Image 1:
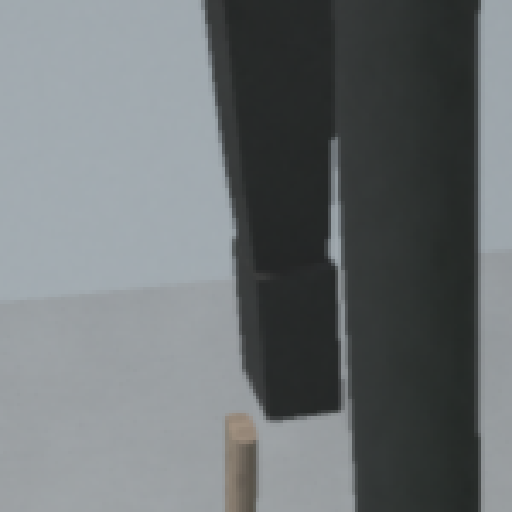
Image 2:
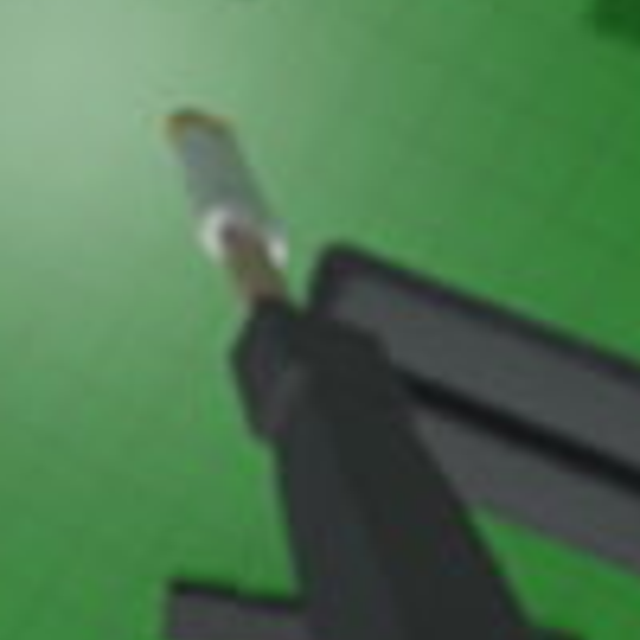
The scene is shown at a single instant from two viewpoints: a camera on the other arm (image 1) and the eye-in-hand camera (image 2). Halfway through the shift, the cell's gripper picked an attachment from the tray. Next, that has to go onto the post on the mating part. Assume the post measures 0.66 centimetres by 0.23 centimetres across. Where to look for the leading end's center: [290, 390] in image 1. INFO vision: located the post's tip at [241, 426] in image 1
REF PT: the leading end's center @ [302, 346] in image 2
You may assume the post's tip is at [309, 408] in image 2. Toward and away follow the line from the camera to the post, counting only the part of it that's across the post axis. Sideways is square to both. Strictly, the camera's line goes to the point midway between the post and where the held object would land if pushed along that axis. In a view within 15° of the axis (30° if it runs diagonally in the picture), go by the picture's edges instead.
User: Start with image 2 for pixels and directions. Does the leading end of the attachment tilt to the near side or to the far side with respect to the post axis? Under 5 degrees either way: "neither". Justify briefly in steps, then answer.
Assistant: Leading end at [302, 346]
30 mm back along its center line: [381, 540]
If it were straight, that would be at [359, 477]
The difference has a component of 68.8 px to the far side
At about 14.52 px/mm, that's 68.8 / 14.52 = 4.7 mm
Its rear end leans asin(4.7 / 30) = 9° that way, so its leading end points to the near side
=> Near side
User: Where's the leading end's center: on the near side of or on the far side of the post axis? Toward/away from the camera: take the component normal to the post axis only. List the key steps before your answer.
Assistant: Image 2: leading end at [302, 346], post at [309, 408]
Image 1: leading end at [290, 390], post at [241, 426]
Let g be the gap along the axis, d the offset away from image 2's camera, and s the offset to the right in image 2
s ≈ 1.4 mm
In image 2 it looks -4.7 mm out along the axis: 0.33 g + 0.94 d - 0.01 s = -4.7
In image 1 it looks 3.6 mm out along the axis: 0.92 g - 0.33 d - 0.22 s = 3.6
Solving: g = 2.2 mm, d = -5.8 mm
=> Near side
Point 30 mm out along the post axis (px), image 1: [248, 86]
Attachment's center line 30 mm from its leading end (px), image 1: [268, 63]
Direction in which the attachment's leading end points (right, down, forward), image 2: [-0.02, -0.30, 0.95]
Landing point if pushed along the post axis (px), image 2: [299, 339]
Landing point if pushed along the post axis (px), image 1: [289, 411]
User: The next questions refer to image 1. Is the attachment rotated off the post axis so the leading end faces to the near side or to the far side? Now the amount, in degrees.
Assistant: Far side, 7 degrees
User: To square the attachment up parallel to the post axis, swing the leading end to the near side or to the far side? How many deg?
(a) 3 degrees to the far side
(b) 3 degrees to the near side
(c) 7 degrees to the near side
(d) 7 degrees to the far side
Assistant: c
